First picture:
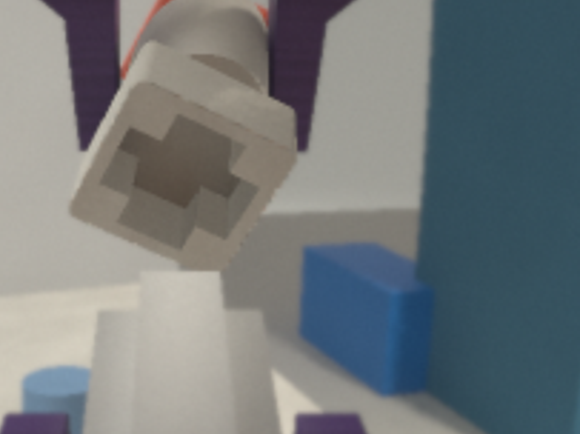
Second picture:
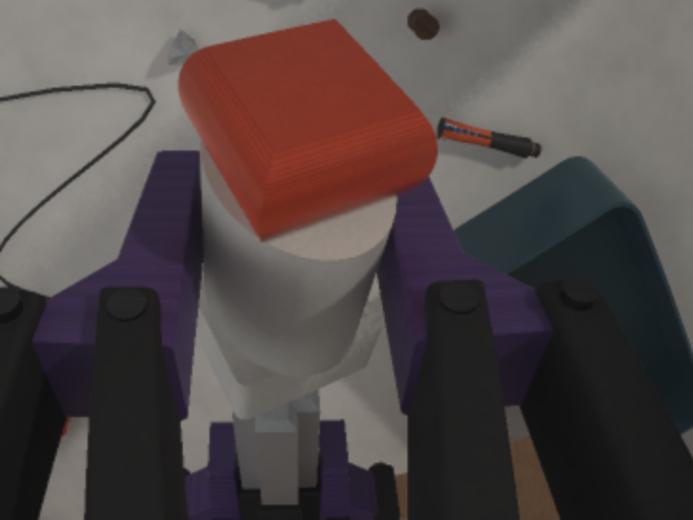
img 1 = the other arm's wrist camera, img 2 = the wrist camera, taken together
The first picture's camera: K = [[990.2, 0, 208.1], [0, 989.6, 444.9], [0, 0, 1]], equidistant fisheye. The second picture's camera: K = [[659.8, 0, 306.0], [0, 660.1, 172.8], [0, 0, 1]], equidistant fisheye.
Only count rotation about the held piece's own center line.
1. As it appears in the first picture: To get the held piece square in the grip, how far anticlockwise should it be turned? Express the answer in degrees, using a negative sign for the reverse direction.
26
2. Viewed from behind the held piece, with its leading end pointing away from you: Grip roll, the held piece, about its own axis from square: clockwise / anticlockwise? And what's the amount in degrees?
Anticlockwise, 26°
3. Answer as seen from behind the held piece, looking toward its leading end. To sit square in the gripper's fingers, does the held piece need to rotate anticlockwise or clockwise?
Clockwise
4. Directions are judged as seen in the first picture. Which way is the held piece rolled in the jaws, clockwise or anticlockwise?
Clockwise
